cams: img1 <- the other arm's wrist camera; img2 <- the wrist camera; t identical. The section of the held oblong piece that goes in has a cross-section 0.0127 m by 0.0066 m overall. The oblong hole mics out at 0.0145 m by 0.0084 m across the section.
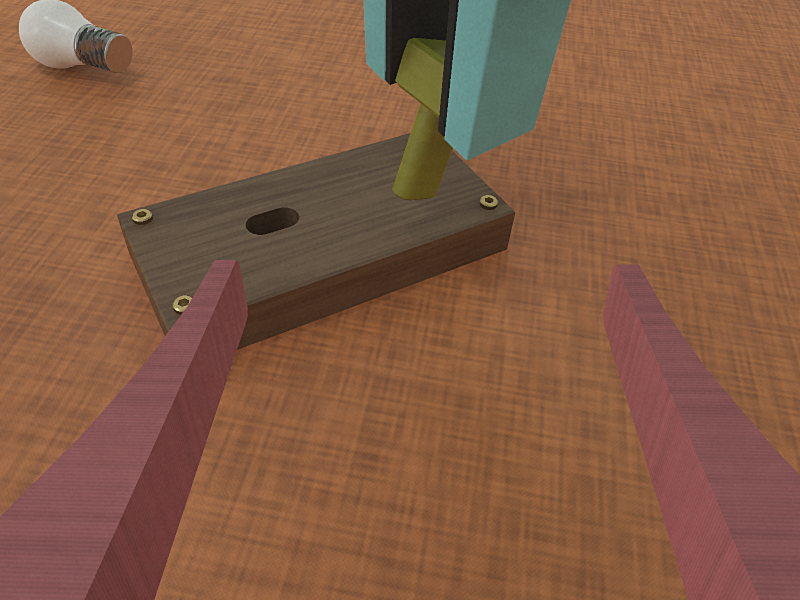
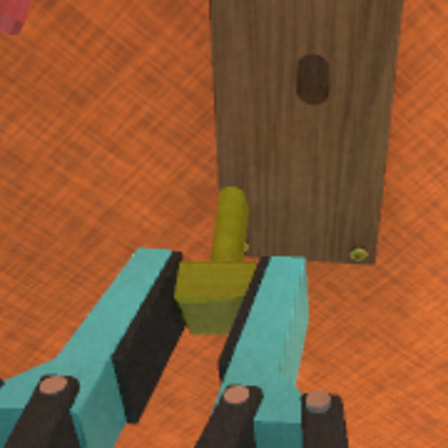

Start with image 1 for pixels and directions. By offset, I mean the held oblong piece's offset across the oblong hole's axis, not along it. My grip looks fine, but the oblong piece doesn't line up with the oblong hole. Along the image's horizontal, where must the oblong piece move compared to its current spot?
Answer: To the left of it.

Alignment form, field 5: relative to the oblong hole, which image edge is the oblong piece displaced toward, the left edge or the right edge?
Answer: Right edge

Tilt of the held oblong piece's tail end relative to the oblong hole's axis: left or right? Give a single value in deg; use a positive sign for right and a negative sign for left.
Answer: 14

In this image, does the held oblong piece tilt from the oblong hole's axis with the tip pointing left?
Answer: Yes

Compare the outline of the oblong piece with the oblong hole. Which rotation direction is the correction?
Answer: Clockwise

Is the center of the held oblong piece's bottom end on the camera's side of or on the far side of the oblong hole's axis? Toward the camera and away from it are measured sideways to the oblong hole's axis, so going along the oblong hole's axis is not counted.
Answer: Camera's side

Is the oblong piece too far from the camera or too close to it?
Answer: Too close to the camera, by 3 mm.

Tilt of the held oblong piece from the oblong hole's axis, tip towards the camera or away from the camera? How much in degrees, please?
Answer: Towards, 9°

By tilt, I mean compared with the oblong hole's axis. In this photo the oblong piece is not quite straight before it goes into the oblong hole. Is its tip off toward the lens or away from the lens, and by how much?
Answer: Toward the lens, 9°

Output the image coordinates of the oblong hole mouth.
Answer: [272, 220]

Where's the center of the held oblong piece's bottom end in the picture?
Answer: [413, 194]

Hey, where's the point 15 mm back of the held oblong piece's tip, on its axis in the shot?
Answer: [432, 140]

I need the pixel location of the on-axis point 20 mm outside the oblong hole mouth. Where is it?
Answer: [266, 157]

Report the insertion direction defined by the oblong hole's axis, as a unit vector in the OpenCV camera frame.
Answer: [-0.05, 0.69, 0.73]

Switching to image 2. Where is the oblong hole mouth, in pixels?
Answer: [312, 80]

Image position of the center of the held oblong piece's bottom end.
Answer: [234, 199]

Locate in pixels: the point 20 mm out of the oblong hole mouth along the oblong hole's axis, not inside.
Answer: [306, 119]

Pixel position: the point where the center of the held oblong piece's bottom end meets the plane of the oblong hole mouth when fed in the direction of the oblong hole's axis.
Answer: [240, 175]

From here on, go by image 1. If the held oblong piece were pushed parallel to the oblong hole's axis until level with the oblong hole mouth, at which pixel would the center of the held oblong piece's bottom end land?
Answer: [410, 228]

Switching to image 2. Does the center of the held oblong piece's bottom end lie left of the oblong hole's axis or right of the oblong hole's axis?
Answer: Left

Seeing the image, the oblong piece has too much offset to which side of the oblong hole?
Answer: The left
